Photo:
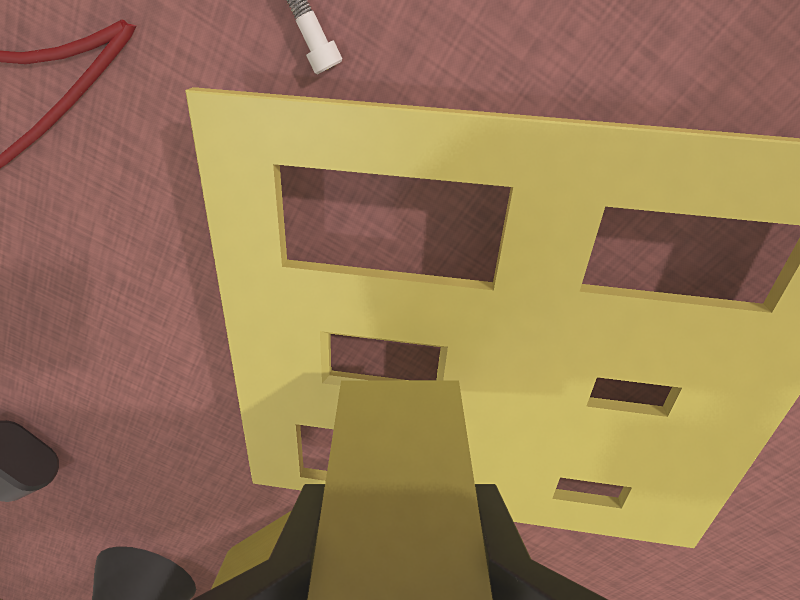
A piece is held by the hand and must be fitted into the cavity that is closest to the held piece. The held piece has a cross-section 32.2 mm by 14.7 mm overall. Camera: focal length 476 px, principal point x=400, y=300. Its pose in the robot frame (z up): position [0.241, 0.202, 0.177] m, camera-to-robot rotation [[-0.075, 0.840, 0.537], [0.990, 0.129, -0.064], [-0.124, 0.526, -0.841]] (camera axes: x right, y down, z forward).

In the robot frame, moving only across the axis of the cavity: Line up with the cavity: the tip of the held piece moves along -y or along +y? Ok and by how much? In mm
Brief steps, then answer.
Move right ≈ -7.2 mm, along [0.09, 1.00, 0.00]
Move to the far side ≈ 0.7 mm, along [1.00, -0.09, 0.00]
y: -7.2 × 1.0 + 0.7 × -0.09 = -7.3 mm
=> -y, 7.3 mm

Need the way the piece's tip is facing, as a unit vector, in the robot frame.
[0.00, -0.12, -0.99]

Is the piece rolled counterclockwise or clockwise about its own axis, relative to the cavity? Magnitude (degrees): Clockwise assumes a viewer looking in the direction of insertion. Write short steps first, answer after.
Across its tip, its midline runs from x=342, y=399 to x=457, y=399
Matched to the cavity, that would run from x=342, y=397 to x=456, y=401
So it's rolled about 3° counterclockwise
=> Counterclockwise, 3°

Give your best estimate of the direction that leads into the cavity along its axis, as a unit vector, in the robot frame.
[0.00, 0.00, -1.00]

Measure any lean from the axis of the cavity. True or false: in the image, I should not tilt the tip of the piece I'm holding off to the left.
True

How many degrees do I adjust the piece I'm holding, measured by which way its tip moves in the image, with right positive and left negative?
7°
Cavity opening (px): x=381, y=365
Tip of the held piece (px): x=400, y=399
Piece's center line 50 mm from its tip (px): x=400, y=584
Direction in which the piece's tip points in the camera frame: [0.00, -0.54, 0.84]
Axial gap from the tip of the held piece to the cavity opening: 13.2 mm
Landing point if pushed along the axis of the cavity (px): x=405, y=369
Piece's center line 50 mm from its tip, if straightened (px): x=368, y=580
